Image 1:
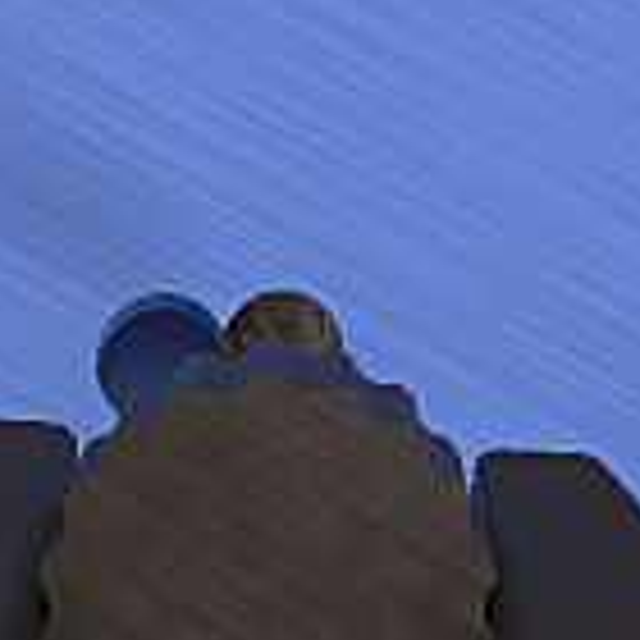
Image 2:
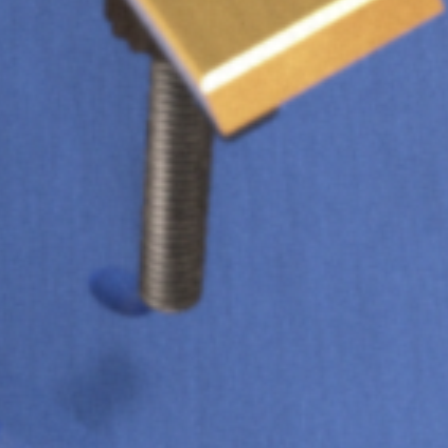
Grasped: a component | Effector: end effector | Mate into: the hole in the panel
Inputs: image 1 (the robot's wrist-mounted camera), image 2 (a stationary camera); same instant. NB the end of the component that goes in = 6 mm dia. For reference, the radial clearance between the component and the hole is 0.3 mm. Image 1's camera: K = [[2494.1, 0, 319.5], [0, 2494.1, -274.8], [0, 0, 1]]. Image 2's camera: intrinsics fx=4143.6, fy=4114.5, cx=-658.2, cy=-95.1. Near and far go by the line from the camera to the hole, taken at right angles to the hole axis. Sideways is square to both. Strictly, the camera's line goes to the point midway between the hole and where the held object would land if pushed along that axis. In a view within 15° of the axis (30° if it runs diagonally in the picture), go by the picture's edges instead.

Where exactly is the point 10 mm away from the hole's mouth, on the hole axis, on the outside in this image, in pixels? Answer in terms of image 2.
[157, 214]

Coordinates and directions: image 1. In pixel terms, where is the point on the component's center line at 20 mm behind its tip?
[276, 450]

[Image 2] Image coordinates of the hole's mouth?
[122, 291]

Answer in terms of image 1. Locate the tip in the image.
[282, 350]

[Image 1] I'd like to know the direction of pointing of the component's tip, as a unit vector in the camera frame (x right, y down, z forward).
[0.00, 0.05, 1.00]

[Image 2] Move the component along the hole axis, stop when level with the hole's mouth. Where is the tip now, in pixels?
[150, 334]

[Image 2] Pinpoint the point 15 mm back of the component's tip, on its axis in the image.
[177, 176]

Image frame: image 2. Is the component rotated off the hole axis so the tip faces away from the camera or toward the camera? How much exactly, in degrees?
9.9° away

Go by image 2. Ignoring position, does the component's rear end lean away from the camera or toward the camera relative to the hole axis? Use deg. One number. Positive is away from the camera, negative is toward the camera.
-9.9

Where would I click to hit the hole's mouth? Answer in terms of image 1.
[162, 360]

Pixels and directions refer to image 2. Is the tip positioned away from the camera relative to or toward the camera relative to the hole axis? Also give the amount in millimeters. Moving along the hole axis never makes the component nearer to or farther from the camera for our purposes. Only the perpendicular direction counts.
4.0 mm toward

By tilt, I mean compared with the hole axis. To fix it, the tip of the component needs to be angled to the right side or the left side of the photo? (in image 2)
It needs to be angled to the left side.

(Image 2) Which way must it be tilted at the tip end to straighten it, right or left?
left

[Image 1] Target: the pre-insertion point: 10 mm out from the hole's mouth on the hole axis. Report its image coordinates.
[164, 337]

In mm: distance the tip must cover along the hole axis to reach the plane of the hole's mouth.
5.5 mm

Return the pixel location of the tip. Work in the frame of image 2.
[170, 292]

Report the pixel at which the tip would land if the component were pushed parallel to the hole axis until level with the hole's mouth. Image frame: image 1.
[276, 362]

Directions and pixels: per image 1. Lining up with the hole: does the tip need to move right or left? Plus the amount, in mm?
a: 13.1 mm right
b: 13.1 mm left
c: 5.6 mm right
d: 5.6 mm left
d

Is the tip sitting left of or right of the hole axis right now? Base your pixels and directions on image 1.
right
